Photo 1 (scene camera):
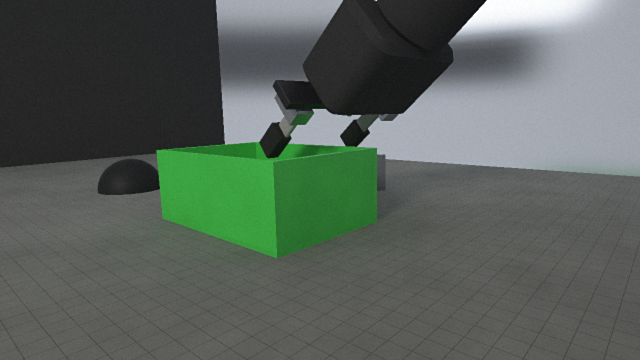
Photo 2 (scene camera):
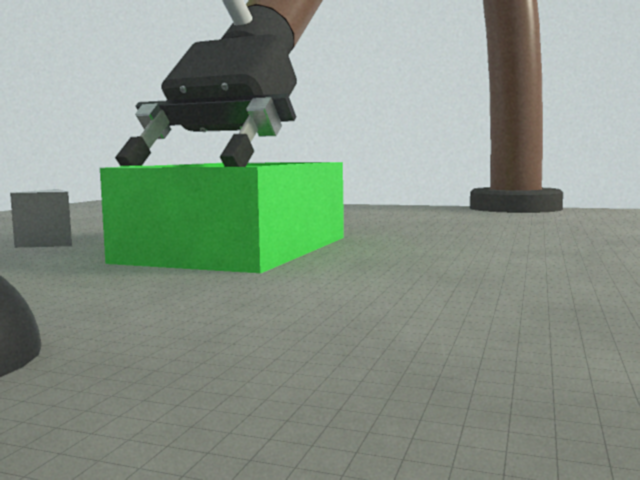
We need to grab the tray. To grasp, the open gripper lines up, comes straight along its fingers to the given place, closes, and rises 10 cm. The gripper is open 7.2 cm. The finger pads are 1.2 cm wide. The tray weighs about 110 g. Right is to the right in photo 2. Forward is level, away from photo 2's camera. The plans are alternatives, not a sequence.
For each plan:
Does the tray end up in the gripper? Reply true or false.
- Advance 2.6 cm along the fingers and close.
true
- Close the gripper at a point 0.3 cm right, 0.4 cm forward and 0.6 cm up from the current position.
false
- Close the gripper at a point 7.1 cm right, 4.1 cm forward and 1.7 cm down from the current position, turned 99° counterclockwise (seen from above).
true
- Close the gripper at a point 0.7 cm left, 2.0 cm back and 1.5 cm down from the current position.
true
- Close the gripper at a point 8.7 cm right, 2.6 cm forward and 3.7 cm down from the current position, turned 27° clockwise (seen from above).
false
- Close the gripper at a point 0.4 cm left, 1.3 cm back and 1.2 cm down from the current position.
true
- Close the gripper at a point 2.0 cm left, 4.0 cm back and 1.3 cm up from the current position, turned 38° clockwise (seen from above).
false
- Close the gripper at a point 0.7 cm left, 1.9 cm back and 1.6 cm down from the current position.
true
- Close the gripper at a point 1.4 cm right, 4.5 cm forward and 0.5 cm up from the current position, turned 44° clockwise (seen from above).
false
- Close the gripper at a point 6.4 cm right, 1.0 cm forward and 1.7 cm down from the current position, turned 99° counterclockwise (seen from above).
true
